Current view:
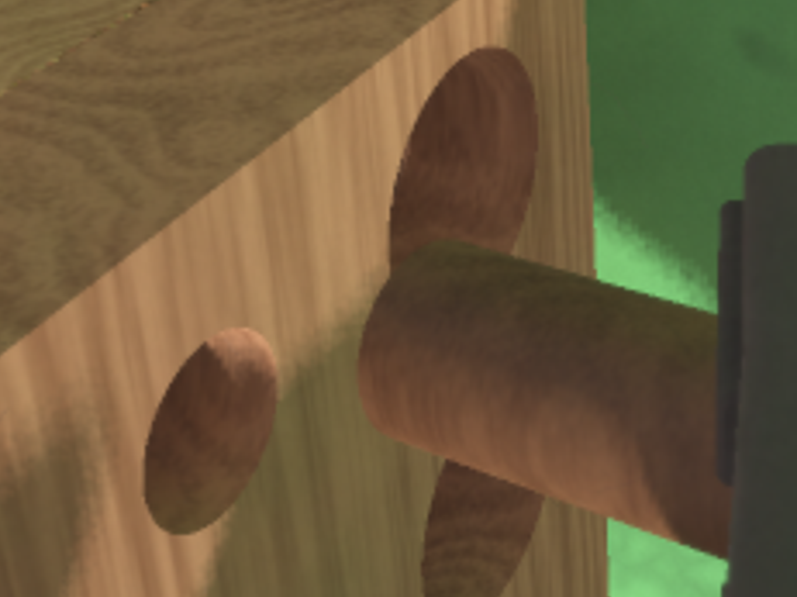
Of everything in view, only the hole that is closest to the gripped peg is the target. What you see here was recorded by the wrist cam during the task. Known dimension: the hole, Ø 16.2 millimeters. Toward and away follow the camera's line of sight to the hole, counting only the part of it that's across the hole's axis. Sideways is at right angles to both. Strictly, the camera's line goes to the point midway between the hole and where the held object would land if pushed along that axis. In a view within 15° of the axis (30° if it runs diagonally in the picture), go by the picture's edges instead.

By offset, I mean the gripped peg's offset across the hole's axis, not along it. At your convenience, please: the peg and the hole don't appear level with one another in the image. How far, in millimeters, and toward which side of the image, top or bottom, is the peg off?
Toward the top, 11 mm

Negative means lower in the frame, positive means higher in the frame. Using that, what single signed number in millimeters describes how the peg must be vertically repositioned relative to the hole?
-11 mm

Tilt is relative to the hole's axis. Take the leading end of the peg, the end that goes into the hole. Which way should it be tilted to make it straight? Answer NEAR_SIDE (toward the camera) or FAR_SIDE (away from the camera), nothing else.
NEAR_SIDE

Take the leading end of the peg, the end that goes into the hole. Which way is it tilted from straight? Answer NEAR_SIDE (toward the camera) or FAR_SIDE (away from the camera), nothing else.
FAR_SIDE

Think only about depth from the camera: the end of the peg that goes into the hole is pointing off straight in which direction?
Away from the camera

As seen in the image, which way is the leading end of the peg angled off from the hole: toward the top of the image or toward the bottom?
top

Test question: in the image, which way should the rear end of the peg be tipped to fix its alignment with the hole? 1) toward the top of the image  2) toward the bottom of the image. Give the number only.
1

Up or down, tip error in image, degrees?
Up 2°
